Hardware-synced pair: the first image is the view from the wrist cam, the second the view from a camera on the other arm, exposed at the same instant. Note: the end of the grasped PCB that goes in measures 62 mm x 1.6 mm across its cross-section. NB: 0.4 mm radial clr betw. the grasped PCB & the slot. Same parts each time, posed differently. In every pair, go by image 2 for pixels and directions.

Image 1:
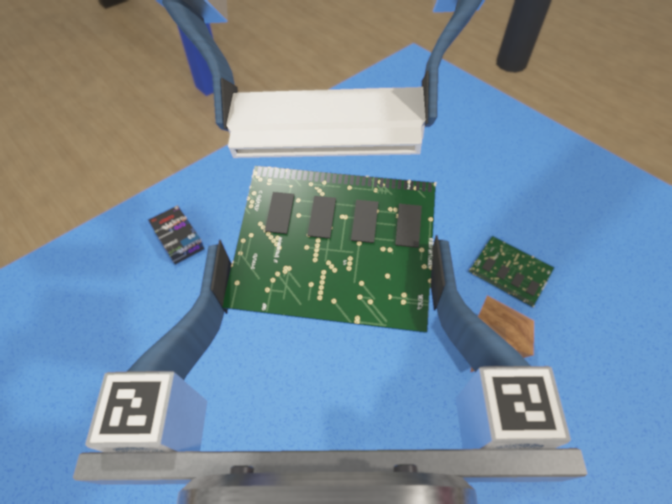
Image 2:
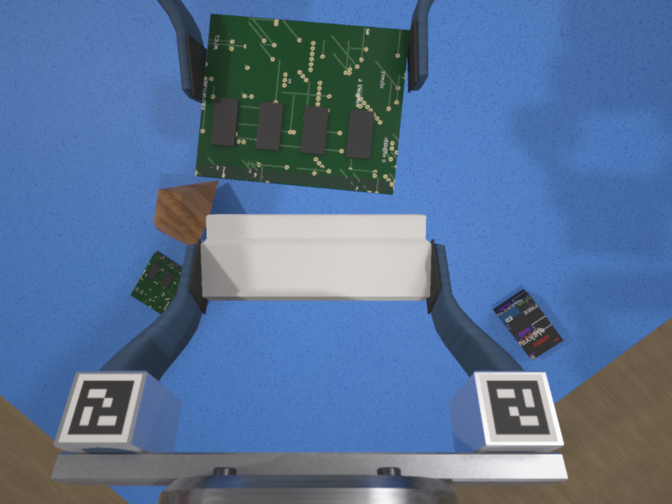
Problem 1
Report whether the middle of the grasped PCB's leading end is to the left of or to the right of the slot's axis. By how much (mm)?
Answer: 7 mm left
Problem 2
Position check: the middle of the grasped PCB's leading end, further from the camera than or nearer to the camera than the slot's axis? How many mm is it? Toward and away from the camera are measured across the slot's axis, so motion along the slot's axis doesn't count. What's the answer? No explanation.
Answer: 3 mm further
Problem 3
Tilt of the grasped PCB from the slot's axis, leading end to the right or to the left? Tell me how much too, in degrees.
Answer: 6 degrees left
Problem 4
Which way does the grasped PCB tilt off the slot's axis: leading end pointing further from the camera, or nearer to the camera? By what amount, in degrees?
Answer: 6 degrees nearer
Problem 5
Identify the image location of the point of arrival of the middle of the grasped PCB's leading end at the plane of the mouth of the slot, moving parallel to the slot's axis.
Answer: (294, 214)

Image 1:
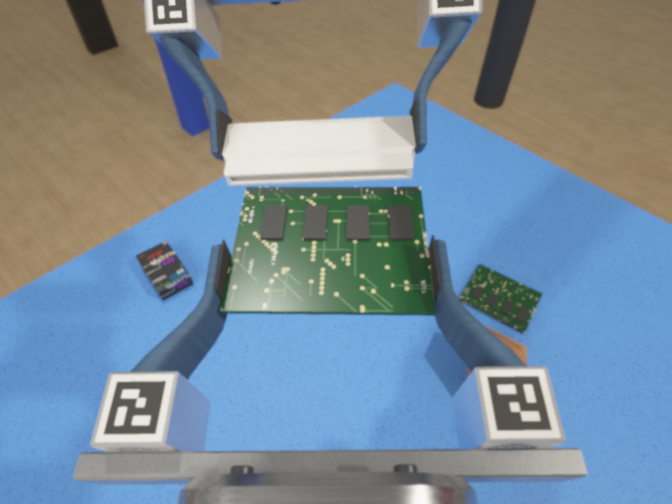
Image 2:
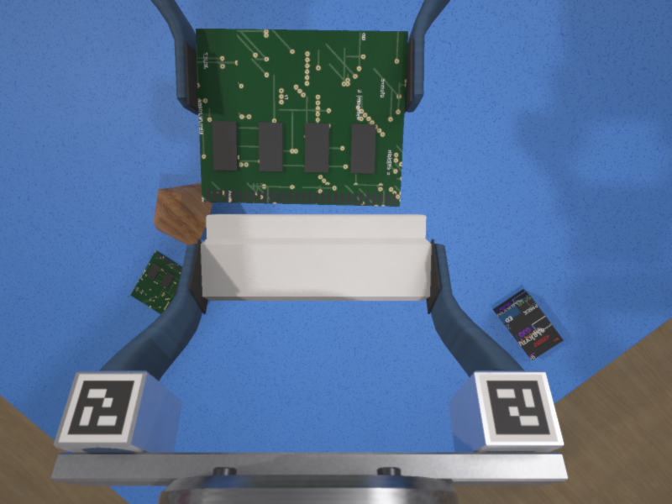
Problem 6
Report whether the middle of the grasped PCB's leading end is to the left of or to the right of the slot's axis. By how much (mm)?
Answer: 5 mm left
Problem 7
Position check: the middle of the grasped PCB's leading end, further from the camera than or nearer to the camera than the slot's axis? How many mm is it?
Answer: 3 mm further
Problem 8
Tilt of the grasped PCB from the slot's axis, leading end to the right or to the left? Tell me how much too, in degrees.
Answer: 1 degree left
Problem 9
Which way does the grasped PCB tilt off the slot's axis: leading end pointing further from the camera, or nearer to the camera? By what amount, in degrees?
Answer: 4 degrees further
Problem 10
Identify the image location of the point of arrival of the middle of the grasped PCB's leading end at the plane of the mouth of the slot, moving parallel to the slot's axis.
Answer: (300, 214)

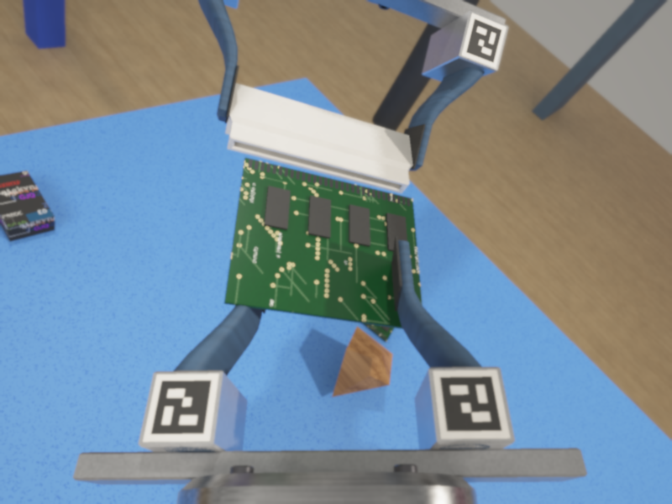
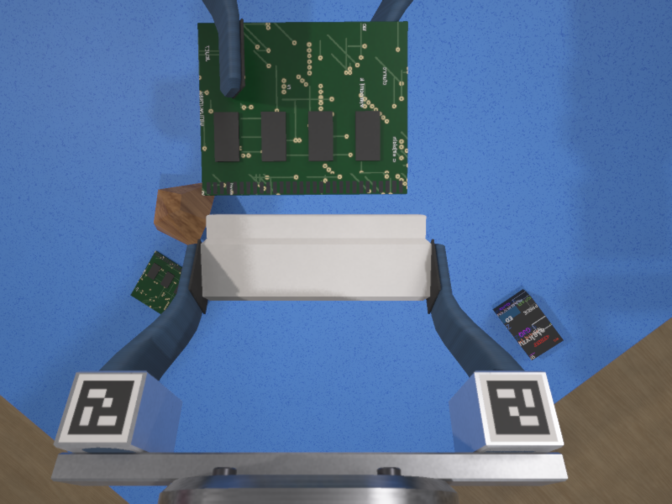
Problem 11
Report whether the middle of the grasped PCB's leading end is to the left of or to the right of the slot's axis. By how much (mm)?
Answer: 3 mm left
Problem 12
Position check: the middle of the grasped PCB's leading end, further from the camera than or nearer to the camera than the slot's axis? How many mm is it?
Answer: 2 mm nearer
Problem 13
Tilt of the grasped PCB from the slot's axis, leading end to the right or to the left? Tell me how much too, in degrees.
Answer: 0 degrees
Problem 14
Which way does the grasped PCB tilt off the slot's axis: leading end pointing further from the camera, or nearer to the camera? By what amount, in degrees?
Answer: 3 degrees nearer
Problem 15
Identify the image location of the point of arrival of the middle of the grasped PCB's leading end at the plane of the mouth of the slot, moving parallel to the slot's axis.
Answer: (305, 214)

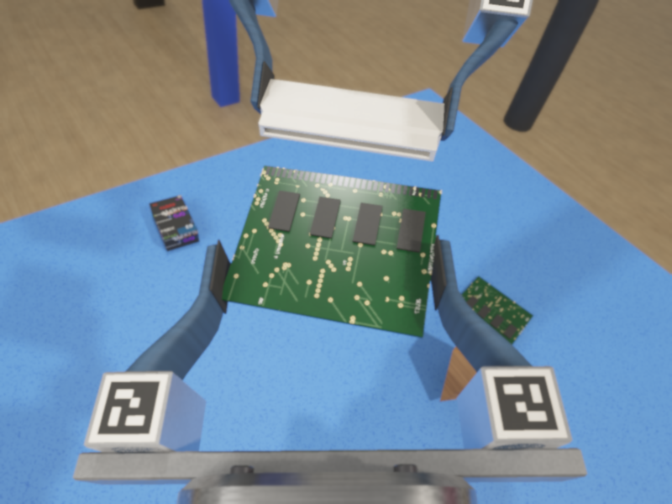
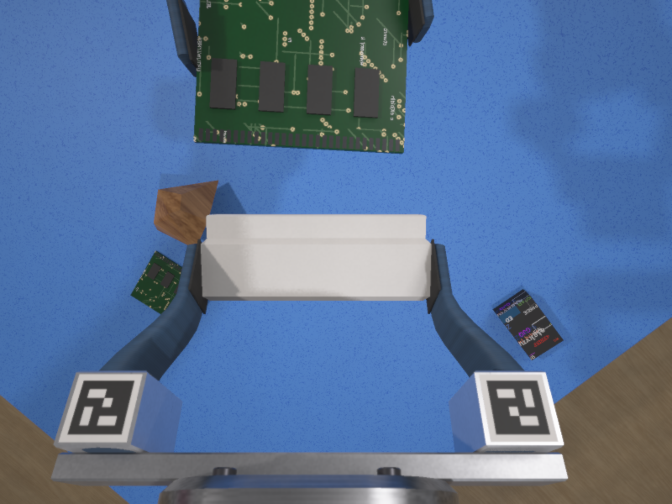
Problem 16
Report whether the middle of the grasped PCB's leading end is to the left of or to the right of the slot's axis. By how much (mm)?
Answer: 5 mm left
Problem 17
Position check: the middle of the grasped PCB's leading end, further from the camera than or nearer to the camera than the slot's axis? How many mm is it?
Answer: 3 mm nearer
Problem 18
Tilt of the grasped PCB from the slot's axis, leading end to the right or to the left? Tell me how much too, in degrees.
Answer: 3 degrees left
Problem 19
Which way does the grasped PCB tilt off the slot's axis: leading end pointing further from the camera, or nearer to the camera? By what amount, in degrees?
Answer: 8 degrees nearer
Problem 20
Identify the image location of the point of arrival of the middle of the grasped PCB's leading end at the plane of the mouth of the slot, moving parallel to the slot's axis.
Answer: (301, 215)

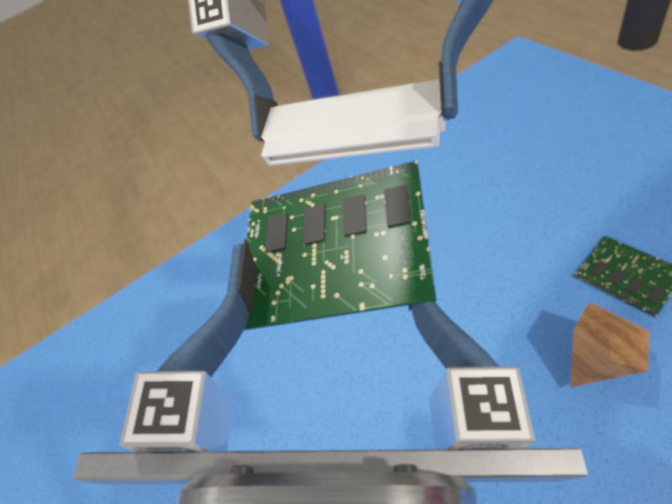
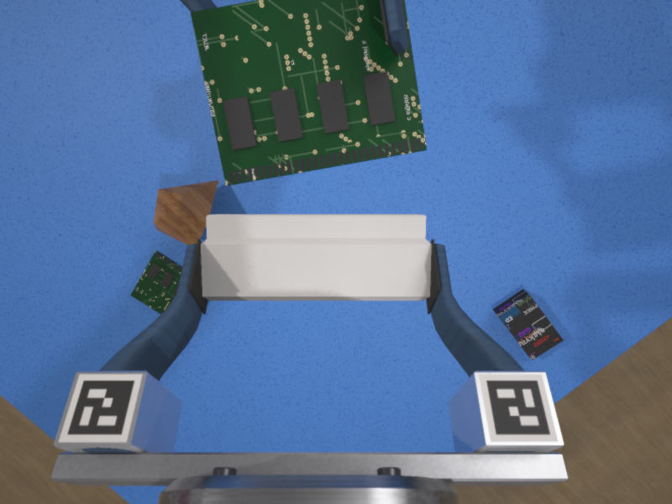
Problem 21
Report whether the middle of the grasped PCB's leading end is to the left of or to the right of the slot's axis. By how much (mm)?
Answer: 3 mm right
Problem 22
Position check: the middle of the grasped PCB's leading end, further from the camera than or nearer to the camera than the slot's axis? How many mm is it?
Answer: 0 mm
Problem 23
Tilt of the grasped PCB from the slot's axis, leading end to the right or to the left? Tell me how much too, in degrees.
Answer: 10 degrees right
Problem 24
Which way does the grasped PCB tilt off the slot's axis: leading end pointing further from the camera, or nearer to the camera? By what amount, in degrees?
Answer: 0 degrees
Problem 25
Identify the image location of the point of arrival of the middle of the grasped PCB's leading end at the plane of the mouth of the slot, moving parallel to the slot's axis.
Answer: (326, 214)
